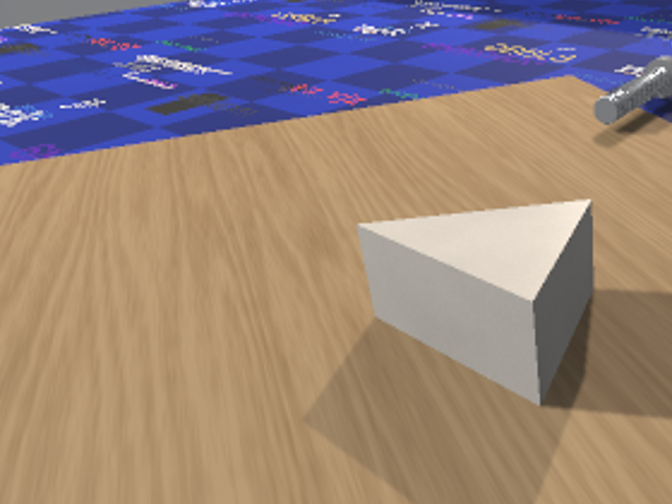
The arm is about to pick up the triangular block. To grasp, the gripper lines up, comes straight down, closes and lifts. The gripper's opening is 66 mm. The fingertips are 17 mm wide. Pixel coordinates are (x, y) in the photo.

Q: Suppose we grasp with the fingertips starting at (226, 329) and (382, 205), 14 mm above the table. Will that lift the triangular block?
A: No.
